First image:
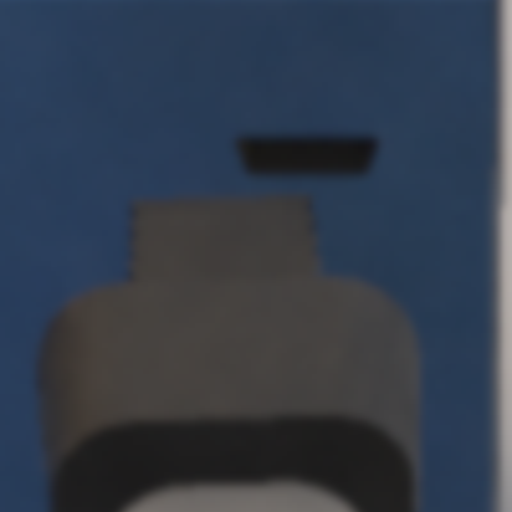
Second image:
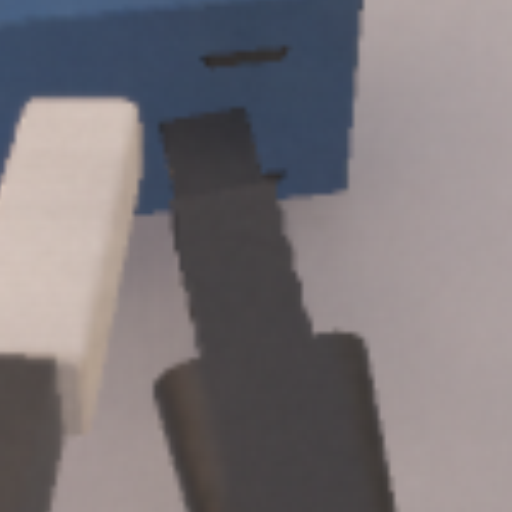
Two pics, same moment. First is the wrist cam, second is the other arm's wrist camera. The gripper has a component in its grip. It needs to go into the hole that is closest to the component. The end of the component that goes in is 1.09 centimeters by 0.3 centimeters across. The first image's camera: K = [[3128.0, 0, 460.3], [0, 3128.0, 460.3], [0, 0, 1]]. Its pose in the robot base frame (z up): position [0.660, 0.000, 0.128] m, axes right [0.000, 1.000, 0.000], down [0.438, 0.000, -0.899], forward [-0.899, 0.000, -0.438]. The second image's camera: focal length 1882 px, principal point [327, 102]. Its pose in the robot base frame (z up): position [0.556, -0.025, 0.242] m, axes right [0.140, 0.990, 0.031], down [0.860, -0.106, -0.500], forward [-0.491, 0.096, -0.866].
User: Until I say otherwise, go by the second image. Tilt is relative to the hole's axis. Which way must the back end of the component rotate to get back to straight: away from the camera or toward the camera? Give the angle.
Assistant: Away from the camera, 3.4°

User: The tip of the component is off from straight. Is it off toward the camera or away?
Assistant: away

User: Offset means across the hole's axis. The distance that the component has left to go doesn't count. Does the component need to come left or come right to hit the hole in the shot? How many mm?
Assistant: Right, 6.2 mm

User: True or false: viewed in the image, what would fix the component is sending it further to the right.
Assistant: True

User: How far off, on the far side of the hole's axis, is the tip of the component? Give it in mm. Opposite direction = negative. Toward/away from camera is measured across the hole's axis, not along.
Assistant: 1.9

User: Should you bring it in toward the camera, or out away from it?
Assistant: In toward the camera

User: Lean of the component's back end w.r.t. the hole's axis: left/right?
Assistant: Right

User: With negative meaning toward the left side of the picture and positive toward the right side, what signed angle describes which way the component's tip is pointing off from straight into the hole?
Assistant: -5.0°
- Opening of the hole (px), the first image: [307, 156]
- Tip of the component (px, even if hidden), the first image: [221, 217]
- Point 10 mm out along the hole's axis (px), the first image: [301, 205]
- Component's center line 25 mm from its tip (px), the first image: [226, 332]
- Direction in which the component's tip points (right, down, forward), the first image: [-0.08, -0.38, 0.92]
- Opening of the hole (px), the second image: [245, 57]
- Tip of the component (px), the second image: [202, 120]
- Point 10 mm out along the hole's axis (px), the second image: [255, 128]
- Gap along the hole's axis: 6.9 mm
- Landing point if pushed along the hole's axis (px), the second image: [196, 72]
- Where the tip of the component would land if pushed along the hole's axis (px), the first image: [227, 184]
